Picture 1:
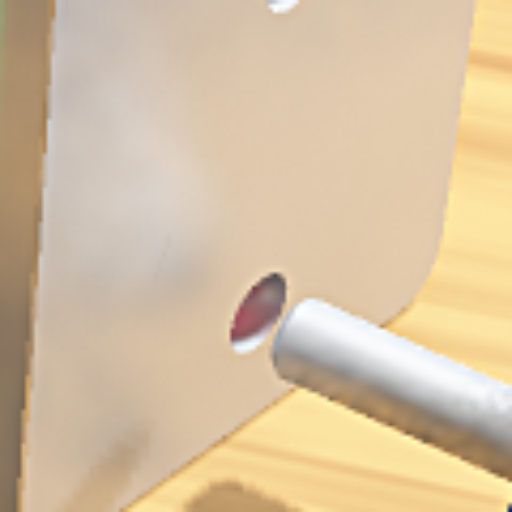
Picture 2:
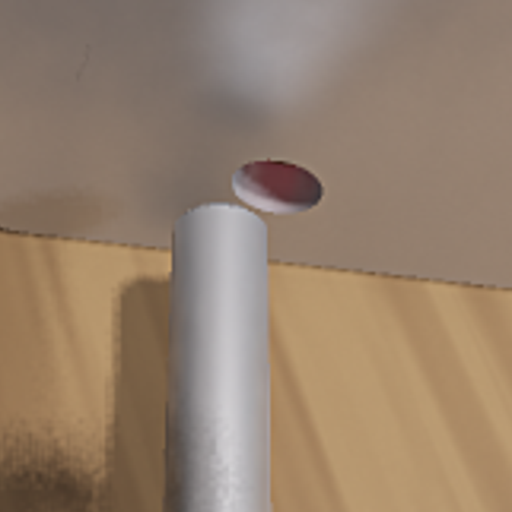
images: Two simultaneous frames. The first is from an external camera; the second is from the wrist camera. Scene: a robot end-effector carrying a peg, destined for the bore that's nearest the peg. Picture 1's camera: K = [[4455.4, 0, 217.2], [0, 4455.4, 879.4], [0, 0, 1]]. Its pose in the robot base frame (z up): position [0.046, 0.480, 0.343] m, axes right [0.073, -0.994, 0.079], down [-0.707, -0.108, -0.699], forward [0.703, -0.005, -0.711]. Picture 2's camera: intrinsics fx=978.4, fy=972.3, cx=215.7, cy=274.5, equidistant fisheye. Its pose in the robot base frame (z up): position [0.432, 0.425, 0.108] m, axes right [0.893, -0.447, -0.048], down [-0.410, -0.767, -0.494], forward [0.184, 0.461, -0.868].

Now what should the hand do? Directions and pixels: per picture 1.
Swing the peg's tail end 6° toward the bottom of the picture and 6° to the near side, pivoting on its leading end. Move the peg 6.6 mm to the far side. Then push it straight in.
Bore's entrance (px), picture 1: [258, 313]
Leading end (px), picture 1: [287, 334]
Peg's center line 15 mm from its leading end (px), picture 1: [399, 384]
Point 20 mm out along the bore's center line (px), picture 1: [391, 390]
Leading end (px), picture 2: [220, 221]
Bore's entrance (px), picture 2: [276, 187]
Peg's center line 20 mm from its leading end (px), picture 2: [218, 398]
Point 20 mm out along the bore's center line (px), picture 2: [251, 347]
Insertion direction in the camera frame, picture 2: [0.16, -0.86, 0.48]
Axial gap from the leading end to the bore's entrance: 8.0 mm
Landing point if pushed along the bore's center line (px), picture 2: [231, 160]
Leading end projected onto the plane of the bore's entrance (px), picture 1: [234, 302]
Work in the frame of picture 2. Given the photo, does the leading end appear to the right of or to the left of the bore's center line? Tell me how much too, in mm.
5.4 mm left
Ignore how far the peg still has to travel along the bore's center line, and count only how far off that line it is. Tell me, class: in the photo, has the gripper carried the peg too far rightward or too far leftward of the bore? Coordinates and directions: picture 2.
It has carried it too far leftward.
